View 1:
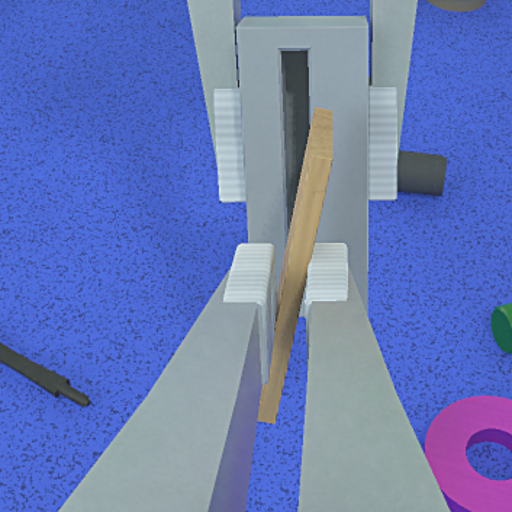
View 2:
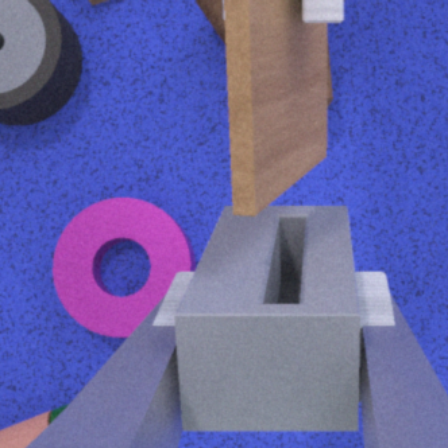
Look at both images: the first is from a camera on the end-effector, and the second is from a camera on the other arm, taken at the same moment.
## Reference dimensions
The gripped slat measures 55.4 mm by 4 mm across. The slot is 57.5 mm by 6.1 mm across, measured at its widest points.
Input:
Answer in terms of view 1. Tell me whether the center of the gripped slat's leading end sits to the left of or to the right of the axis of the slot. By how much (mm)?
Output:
right, 1.5 mm

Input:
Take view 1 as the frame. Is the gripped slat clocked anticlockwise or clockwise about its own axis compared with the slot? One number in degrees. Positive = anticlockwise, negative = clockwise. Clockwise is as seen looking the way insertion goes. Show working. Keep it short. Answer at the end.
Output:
Across its leading end, its midline runs from (290, 225) to (307, 228)
Matched to the slot, that would run from (290, 227) to (307, 227)
So it's rolled about 13° clockwise
So: -13

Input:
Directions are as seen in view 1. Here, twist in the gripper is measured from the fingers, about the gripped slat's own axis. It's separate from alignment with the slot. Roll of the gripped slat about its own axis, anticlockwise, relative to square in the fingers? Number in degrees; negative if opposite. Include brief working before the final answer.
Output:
Across its leading end, its midline runs from (290, 225) to (307, 228)
Square in the fingers, that would run from (290, 227) to (307, 227)
So it's rolled about 13° clockwise
So: -13

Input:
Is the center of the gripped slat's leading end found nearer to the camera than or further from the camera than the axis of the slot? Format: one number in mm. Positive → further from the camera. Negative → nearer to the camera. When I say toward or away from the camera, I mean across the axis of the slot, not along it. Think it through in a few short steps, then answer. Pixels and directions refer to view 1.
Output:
View 1: leading end at (299, 227), slot at (298, 176)
View 2: leading end at (286, 182), slot at (287, 251)
Let g be the gap along the axis, d the offset away from view 1's camera, and s the offset to the right in view 1
s ≈ 1.5 mm
In view 1 it looks 11.5 mm out along the axis: 0.28 g + 0.96 d - 0.01 s = 11.5
In view 2 it looks 13.9 mm out along the axis: 0.96 g + 0.29 d + 0.05 s = 13.9
Solving: g = 11.8 mm, d = 8.5 mm
So: +8.5
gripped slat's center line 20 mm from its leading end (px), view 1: (295, 258)
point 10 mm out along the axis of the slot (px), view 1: (296, 188)
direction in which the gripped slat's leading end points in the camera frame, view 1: [-0.02, -0.42, 0.91]
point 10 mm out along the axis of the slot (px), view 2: (286, 201)
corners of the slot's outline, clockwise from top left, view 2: (279, 214), (306, 214), (299, 302), (262, 302)
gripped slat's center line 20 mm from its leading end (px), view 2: (285, 79)
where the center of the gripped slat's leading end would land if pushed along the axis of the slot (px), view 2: (287, 239)
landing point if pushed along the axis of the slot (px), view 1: (300, 211)
